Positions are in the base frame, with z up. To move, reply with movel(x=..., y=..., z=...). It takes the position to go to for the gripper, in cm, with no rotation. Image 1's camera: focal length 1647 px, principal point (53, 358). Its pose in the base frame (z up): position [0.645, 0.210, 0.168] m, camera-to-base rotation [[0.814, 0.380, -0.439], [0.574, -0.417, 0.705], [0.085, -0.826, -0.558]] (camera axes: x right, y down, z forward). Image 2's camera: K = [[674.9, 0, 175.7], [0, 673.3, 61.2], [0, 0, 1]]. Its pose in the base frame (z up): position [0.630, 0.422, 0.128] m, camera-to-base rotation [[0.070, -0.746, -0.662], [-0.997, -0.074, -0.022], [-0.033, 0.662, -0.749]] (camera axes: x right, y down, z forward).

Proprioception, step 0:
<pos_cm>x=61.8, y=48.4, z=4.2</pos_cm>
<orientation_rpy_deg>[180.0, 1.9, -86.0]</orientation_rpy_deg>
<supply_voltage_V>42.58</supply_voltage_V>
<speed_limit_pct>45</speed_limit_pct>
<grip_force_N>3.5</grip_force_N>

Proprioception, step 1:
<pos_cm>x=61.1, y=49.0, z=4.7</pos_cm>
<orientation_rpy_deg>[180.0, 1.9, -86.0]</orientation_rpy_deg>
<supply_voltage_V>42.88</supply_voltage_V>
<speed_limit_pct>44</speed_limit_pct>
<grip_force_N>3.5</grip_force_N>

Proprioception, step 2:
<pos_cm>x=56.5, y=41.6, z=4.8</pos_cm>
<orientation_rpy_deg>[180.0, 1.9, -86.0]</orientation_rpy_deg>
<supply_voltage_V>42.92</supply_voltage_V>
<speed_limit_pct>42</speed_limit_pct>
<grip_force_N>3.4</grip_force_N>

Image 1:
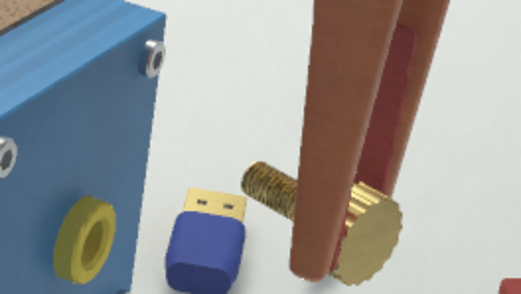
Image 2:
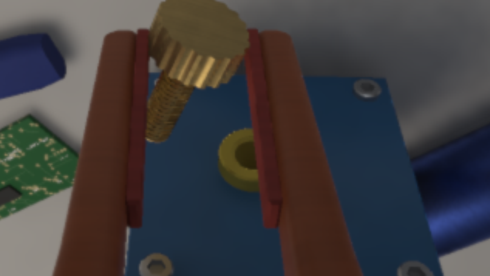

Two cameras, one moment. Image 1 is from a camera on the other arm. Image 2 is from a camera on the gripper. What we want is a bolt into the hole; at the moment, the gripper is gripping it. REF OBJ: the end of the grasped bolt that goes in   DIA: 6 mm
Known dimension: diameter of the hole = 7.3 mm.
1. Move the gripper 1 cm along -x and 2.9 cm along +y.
movel(x=55.5, y=44.5, z=4.8)
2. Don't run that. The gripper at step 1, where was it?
x=61.1, y=49.0, z=4.7
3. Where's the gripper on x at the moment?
56.5
